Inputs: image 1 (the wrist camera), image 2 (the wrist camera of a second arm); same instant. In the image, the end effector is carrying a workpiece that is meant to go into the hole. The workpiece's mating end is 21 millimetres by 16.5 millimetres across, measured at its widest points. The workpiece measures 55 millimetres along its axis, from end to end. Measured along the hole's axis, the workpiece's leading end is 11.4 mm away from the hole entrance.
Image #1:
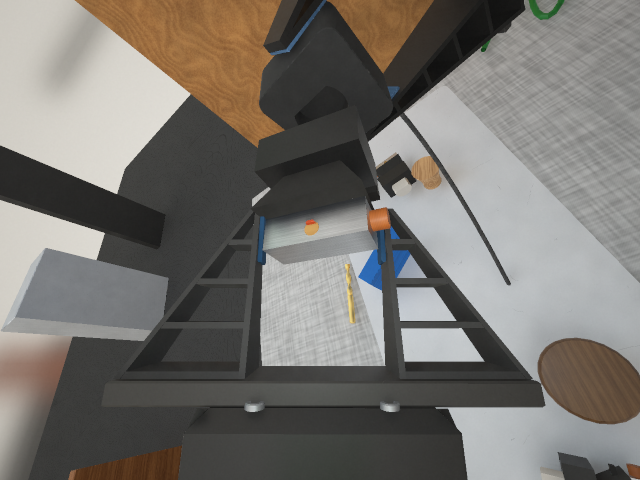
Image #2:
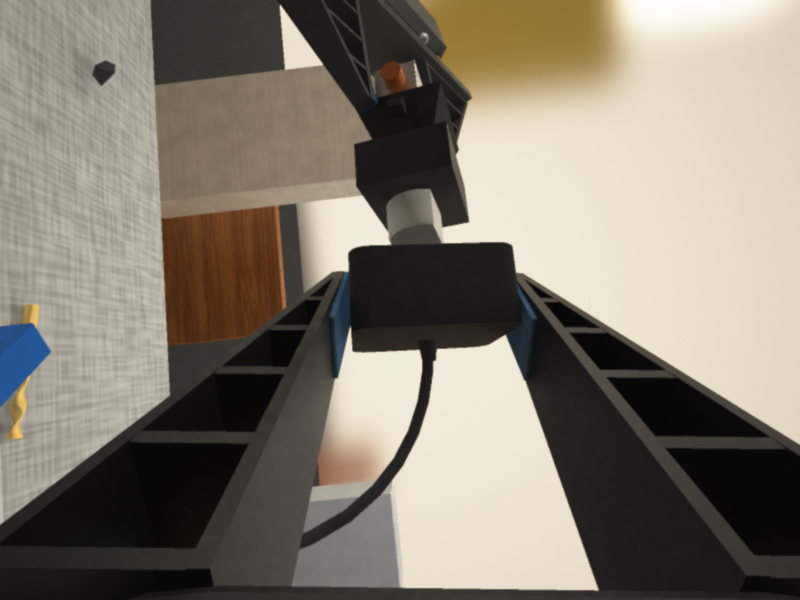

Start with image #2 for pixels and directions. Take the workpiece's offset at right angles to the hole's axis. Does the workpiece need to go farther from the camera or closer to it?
Closer to the camera, by 1.1 mm.
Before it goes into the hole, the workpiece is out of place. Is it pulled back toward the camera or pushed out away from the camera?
Pushed out
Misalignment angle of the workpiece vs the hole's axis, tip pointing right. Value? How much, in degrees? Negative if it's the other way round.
1
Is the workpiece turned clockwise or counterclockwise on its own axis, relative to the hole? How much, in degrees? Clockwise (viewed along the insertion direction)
20° clockwise
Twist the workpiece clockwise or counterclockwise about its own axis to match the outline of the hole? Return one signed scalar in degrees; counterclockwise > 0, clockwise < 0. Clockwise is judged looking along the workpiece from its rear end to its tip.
20
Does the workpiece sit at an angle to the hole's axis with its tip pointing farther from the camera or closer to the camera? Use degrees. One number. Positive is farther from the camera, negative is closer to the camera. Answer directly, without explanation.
-4
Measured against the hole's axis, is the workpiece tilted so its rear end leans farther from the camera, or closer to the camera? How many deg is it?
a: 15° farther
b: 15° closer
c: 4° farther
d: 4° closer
c
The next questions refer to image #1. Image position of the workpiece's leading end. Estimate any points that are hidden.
(320, 130)
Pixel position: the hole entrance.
(321, 113)
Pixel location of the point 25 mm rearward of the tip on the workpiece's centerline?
(320, 177)
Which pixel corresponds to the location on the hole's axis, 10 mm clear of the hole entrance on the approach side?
(322, 127)
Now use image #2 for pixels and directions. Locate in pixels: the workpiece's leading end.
(421, 239)
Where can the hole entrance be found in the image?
(422, 271)
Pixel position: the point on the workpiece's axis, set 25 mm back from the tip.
(414, 172)
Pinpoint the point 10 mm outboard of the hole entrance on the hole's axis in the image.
(419, 242)
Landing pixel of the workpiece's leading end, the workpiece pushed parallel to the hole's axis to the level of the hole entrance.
(423, 272)
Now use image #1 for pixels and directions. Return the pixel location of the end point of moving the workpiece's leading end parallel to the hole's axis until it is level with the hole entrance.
(318, 113)
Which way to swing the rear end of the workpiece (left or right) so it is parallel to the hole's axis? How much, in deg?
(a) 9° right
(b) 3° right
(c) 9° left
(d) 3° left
b
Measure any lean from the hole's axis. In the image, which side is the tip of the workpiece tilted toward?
Right
